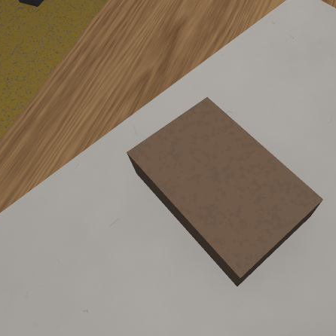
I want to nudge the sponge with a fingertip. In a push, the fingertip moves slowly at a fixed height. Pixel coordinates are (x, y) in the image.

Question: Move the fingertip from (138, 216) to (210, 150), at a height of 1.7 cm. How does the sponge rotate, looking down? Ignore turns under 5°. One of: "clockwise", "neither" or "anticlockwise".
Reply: clockwise
